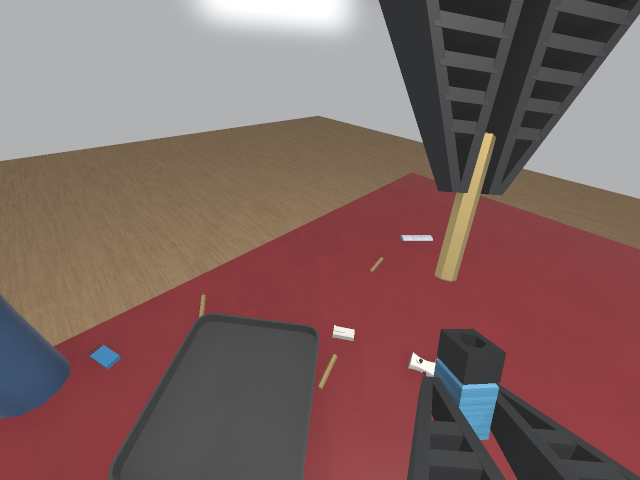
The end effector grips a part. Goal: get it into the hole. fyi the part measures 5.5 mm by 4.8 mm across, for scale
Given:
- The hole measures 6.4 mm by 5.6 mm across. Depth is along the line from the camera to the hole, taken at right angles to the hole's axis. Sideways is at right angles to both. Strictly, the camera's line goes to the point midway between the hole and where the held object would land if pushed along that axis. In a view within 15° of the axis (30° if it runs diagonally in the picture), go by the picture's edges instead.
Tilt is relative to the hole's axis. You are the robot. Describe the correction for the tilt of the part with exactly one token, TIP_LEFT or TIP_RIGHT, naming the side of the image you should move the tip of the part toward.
TIP_RIGHT
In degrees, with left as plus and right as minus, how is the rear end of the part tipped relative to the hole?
-6°
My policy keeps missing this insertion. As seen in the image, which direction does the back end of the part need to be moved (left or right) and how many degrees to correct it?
Left, 6 degrees
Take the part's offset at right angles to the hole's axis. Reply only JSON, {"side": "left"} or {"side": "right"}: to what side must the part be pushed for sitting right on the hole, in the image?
{"side": "right"}
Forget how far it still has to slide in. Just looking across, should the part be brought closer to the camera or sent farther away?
closer
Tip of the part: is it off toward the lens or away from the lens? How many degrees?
Toward the lens, 4°
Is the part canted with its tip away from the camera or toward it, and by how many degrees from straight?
Tip toward the camera, 4°
